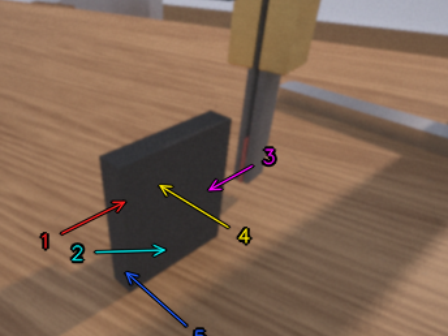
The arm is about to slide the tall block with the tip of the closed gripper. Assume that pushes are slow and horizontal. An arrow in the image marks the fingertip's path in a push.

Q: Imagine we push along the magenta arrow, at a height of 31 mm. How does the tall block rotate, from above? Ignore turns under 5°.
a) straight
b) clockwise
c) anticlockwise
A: a
